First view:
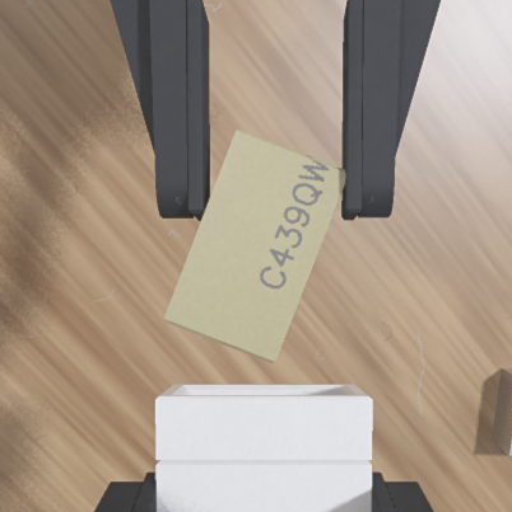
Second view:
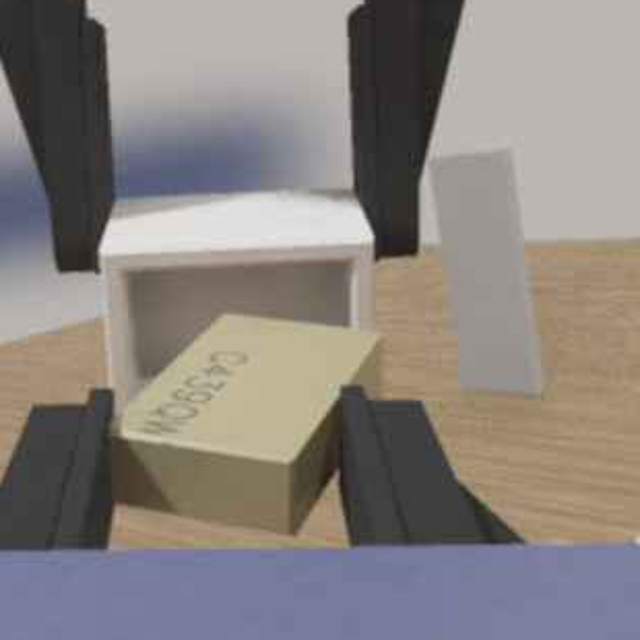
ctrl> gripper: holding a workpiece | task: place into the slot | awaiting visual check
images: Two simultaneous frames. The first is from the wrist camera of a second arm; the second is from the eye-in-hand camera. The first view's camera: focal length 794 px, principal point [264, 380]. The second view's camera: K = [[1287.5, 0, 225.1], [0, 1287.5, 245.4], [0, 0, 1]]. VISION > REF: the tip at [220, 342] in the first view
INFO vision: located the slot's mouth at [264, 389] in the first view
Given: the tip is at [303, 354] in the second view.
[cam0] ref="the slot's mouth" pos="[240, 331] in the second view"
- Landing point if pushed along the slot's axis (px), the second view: [299, 331]

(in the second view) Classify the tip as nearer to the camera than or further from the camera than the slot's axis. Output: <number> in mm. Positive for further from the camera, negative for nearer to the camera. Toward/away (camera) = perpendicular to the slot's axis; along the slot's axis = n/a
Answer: 0.7

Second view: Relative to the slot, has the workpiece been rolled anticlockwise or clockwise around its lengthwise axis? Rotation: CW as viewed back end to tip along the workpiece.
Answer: Clockwise
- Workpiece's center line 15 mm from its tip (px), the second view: [253, 415]
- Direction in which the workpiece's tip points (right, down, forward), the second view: [0.36, -0.29, 0.89]

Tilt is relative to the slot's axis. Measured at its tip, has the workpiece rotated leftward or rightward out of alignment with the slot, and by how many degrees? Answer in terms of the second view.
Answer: Rightward, 21°

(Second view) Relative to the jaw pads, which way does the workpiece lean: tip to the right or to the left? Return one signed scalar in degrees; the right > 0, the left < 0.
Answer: 21
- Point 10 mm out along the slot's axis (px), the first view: [264, 320]
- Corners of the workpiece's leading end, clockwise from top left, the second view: [229, 316], [380, 334], [379, 392], [230, 372]
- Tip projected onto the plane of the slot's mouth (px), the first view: [220, 389]
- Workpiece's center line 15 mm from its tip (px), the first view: [258, 245]
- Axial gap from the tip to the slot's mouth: 6.7 mm

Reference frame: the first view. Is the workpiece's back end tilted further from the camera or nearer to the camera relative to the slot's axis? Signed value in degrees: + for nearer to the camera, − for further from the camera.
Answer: -1
